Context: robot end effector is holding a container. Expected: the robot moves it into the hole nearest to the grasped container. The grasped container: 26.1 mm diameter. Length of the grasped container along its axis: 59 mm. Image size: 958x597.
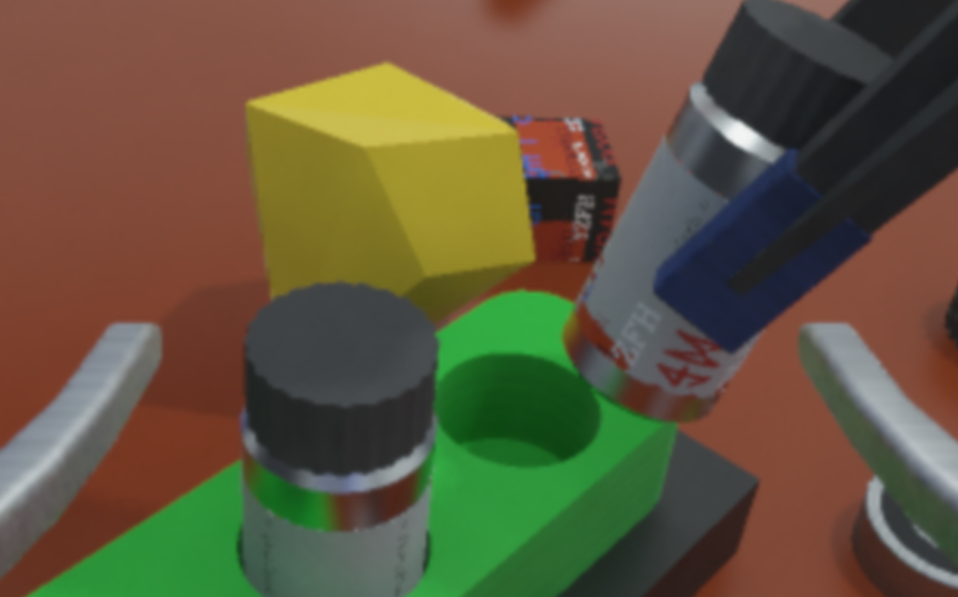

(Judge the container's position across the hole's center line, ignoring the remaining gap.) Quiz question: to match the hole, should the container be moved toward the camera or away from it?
Away from it
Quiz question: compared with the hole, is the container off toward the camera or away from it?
Toward it
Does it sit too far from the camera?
No.
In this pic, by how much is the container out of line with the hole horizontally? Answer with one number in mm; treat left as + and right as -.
-17.2 mm
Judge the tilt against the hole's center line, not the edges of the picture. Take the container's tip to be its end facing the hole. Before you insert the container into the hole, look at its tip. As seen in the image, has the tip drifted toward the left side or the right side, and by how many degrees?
The left side, 16 degrees
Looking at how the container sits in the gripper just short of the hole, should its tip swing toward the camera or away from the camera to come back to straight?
Its tip should swing 8° away from the camera.
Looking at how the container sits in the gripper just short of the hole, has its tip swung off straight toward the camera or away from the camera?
Its tip has swung 8° toward the camera.
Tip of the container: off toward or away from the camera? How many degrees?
Toward, 8°
